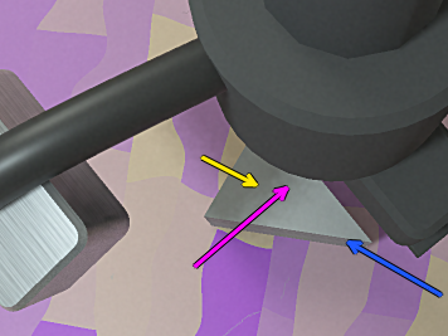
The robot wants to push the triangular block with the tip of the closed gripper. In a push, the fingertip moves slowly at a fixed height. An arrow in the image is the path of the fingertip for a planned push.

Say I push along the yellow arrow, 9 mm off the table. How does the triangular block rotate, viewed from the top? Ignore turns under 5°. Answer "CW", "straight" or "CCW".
straight
